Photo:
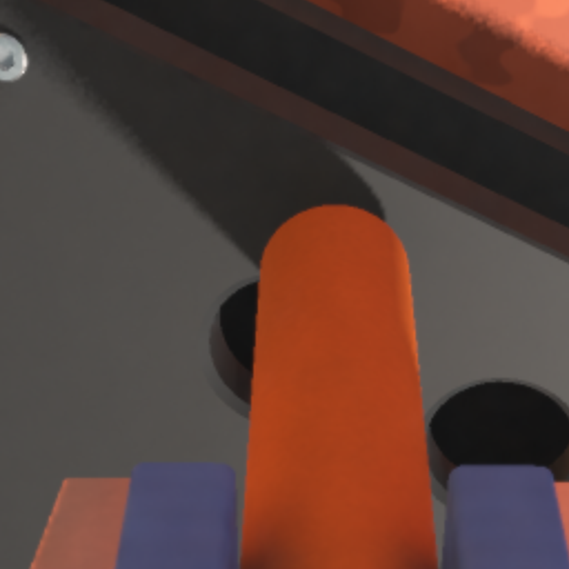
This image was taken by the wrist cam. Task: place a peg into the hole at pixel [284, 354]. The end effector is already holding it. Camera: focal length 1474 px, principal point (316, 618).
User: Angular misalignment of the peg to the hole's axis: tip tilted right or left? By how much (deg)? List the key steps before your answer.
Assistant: Tip at (334, 275)
30 mm back along its center line: (337, 464)
If it were straight, that would be at (285, 458)
The difference has a component of 51.7 px right
At about 13.57 px/mm, that's 51.7 / 13.57 = 3.8 mm
Its rear end leans asin(3.8 / 30) = 7° that way, so its tip points left
Answer: Left, 7°
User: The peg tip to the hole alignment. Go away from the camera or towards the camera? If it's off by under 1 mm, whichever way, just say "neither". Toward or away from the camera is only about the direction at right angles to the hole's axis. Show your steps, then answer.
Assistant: Tip at (334, 275), hole at (284, 354)
Gap along the axis ≈ 4.8 mm
Pushed straight in, it lands at (341, 251)
Its miss has a component of 114.6 px towards the camera
Scale that way ≈ 9.52 px/mm
Offset = 114.6 / 9.52 = 12.0 mm
Answer: Away
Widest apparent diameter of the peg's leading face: 148 px
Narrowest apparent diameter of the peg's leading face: 135 px
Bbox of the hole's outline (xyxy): [207, 283, 361, 421]
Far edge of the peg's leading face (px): (316, 339)
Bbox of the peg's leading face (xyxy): [260, 205, 408, 341]
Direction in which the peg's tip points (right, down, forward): [0.00, -0.64, 0.77]
